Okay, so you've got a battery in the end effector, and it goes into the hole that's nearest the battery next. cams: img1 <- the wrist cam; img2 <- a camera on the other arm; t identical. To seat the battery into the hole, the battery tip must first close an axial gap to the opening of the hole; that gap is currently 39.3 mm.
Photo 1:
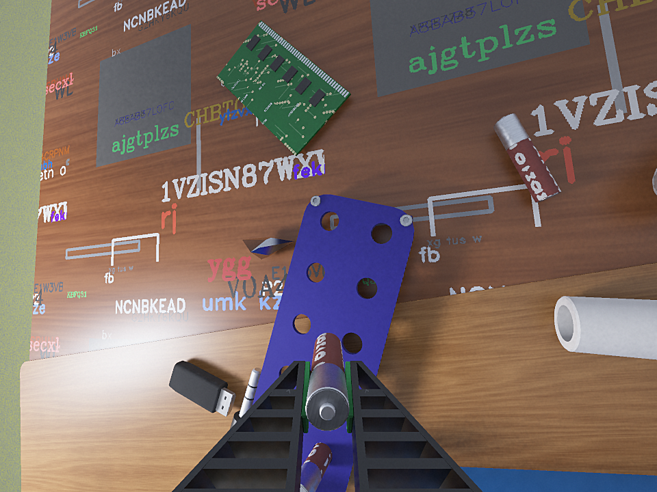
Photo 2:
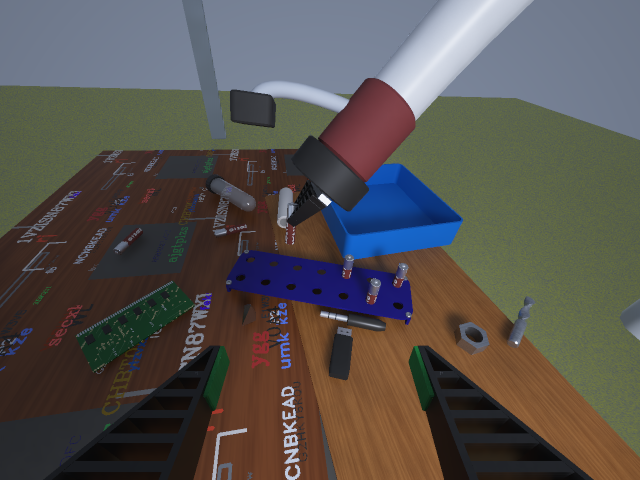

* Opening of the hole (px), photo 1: [351, 343]
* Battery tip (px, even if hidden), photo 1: [327, 345]
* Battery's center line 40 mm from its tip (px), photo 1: [327, 400]
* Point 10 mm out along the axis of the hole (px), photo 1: [346, 348]
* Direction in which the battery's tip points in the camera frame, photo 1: [0.00, 0.01, 1.00]
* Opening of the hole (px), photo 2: [297, 267]
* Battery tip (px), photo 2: [289, 242]
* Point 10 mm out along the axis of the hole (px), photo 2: [297, 261]
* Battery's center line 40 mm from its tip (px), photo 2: [292, 207]
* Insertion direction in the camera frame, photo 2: [-0.05, 0.76, 0.65]
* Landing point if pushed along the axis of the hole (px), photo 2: [290, 267]
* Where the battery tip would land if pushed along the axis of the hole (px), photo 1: [352, 327]
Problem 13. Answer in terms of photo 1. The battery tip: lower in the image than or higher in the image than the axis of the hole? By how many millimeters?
Higher, 8.2 mm
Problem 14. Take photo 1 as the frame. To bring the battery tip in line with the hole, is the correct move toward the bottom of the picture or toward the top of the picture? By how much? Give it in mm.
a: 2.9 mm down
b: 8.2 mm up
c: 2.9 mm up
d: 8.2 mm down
d
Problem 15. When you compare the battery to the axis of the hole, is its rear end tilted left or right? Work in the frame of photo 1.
Right
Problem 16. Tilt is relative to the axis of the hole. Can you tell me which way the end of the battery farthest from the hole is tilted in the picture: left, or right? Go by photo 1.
Right
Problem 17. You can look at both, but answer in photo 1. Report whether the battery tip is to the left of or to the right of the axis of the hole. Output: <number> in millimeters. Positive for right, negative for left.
0.3
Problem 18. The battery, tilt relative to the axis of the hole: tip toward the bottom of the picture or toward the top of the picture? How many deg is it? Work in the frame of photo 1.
Up, 5 deg
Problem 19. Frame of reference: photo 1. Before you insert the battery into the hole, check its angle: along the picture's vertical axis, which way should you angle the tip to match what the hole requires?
Down
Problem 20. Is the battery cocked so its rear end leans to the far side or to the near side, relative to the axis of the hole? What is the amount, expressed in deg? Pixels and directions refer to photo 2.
Far side, 19 deg
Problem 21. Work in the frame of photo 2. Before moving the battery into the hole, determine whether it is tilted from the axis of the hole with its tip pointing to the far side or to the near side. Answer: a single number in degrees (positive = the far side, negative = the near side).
-19
